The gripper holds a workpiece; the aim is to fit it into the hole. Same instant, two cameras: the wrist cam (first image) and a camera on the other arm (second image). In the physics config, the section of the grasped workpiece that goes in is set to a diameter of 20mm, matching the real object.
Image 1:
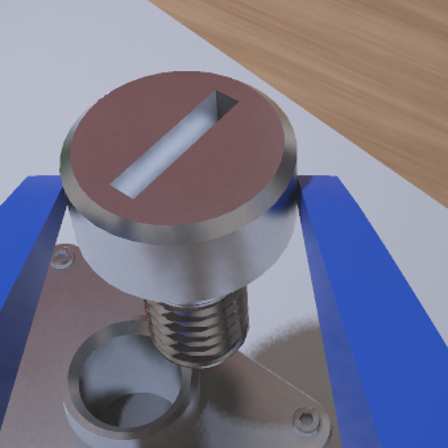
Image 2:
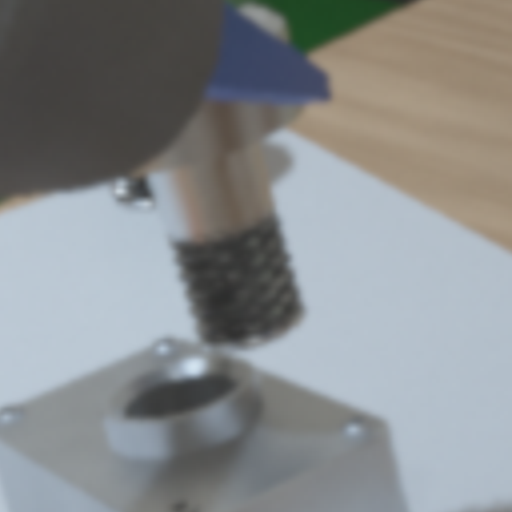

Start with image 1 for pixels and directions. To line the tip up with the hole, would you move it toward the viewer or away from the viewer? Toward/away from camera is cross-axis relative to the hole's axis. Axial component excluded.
Toward
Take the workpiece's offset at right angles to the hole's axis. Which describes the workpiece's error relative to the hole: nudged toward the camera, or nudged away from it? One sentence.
It's nudged away from the camera.
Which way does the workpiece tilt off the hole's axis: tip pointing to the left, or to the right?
Right
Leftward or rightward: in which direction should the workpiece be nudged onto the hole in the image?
Leftward
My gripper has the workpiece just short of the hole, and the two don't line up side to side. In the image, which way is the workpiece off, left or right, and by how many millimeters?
Right, 14.5 mm
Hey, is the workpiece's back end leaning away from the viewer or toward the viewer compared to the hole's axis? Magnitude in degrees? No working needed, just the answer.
0.6° toward
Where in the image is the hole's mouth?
(129, 373)
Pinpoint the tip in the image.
(199, 325)
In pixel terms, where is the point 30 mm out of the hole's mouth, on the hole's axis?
(116, 280)
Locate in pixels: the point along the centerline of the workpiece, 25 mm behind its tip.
(189, 246)
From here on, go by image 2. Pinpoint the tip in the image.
(252, 329)
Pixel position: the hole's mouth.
(178, 388)
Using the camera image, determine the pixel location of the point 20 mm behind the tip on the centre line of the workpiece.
(221, 220)
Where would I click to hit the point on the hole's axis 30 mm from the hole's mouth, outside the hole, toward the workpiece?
(135, 225)
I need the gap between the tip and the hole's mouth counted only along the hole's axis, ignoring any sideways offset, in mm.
7.4
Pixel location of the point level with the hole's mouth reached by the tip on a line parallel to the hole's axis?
(262, 368)
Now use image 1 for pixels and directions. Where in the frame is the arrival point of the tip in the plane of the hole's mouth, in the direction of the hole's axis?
(200, 347)
